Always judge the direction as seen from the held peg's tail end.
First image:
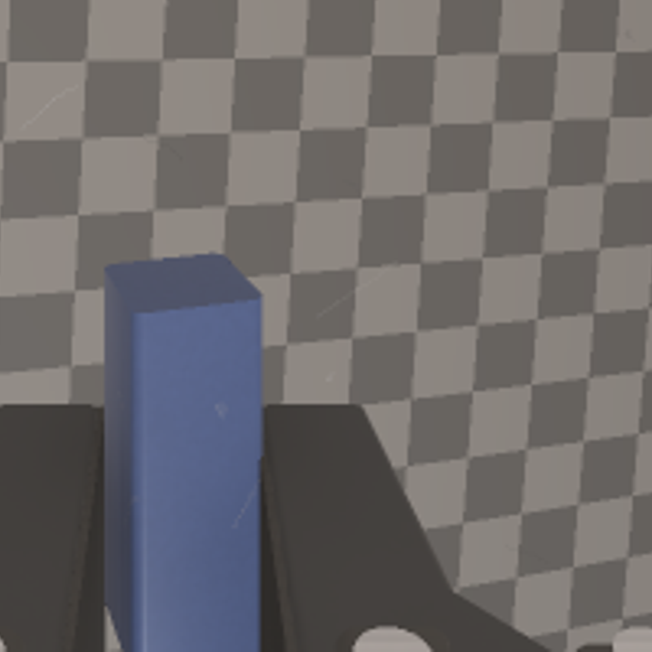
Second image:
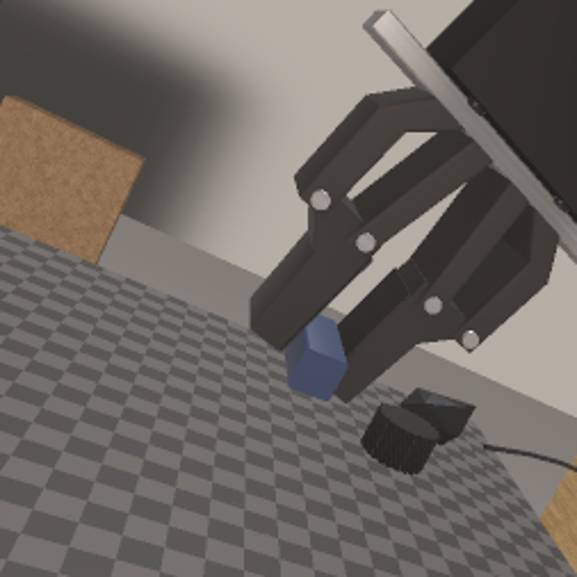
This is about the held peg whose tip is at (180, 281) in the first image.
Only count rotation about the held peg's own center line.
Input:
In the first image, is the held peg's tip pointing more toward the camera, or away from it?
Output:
Toward

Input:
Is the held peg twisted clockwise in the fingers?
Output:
Yes

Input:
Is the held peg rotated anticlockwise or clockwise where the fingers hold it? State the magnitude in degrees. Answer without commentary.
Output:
Clockwise, 17°
